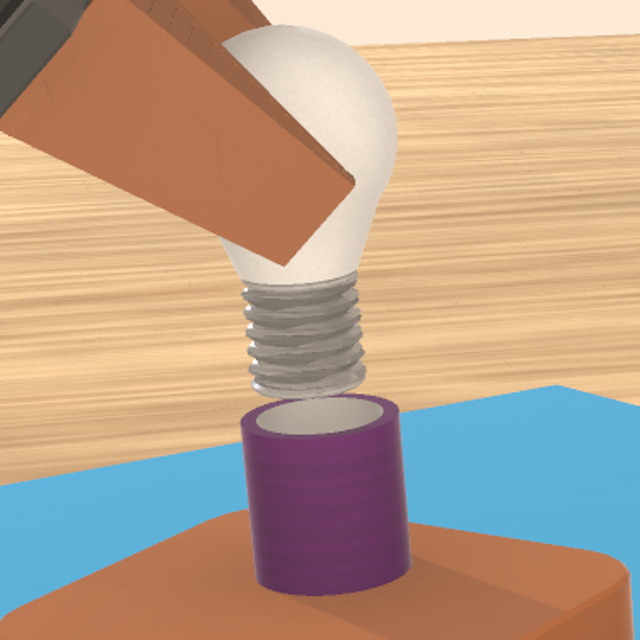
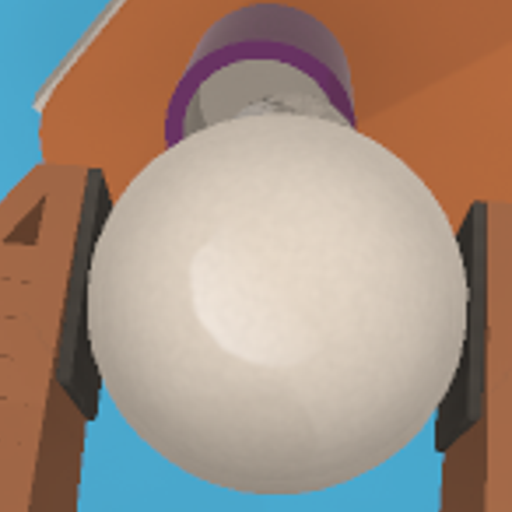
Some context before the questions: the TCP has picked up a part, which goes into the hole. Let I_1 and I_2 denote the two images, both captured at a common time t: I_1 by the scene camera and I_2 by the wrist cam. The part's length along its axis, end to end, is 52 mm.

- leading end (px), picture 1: (308, 384)
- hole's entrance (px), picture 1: (319, 415)
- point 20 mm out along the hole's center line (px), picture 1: (307, 282)
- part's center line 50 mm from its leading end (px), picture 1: (277, 39)
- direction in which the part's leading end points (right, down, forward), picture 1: [0.04, 0.95, 0.31]
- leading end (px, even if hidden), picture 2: (289, 160)
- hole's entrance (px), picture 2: (260, 133)
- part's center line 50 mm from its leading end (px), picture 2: (269, 393)
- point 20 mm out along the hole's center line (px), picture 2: (249, 193)
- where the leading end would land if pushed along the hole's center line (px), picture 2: (291, 144)
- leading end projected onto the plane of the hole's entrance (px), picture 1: (312, 423)

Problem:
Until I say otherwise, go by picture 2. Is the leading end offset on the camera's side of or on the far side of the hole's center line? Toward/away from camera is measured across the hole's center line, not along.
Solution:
far side

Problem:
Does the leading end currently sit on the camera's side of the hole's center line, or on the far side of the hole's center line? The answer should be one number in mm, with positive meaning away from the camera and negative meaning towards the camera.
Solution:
0.8

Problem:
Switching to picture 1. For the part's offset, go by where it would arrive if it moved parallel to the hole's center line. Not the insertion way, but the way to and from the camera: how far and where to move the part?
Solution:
3.7 mm farther from the camera

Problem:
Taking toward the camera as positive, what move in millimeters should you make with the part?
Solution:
-3.7 mm
